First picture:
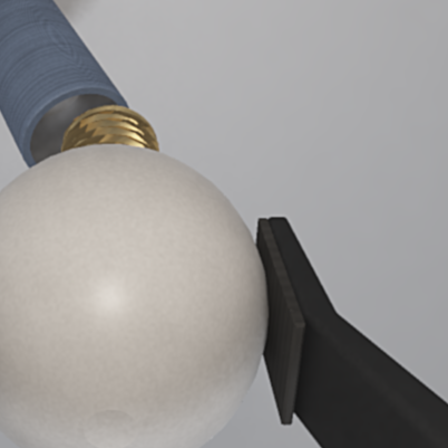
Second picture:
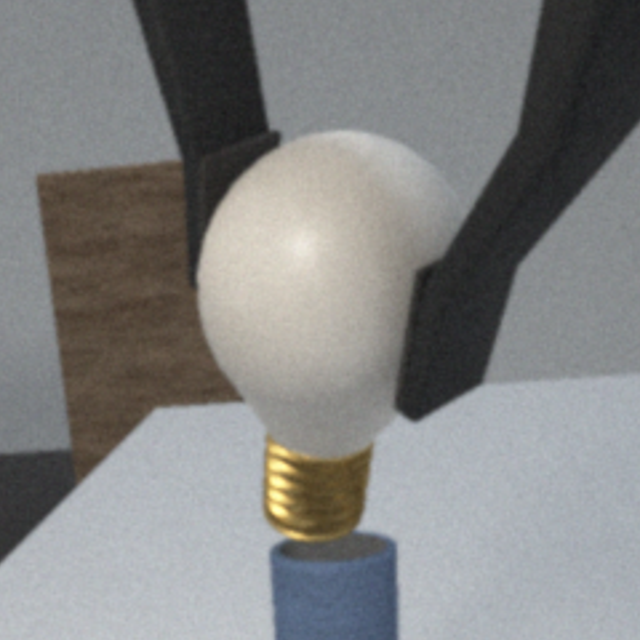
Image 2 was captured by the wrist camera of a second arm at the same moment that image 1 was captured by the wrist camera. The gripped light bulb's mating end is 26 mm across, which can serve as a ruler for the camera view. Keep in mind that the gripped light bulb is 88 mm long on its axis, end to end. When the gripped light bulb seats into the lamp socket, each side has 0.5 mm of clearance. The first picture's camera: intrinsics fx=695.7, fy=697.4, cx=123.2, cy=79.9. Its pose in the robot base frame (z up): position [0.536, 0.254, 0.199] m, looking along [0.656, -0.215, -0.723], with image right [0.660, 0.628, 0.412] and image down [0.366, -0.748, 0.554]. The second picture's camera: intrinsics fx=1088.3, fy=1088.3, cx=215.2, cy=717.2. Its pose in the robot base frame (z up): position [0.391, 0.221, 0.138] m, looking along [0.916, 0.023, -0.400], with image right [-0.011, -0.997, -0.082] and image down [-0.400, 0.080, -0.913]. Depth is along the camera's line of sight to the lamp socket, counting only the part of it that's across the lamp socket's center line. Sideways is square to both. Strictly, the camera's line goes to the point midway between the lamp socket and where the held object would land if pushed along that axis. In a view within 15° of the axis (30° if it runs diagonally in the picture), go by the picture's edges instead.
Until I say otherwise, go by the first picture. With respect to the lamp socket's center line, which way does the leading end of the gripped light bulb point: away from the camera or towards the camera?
away
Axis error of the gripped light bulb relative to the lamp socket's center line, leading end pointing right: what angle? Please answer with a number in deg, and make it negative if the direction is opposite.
15
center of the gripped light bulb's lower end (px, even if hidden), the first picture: (110, 147)
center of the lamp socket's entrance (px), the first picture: (77, 134)
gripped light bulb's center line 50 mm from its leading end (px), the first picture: (110, 267)
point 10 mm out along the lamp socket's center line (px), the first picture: (92, 158)
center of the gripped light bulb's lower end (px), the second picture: (312, 511)
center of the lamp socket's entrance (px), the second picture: (332, 546)
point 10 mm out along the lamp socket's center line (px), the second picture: (331, 506)
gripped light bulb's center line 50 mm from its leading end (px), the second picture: (331, 328)
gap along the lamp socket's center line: 8.2 mm
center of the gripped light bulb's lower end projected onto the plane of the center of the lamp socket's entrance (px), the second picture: (313, 543)
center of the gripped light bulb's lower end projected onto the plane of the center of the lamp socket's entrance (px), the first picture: (98, 128)
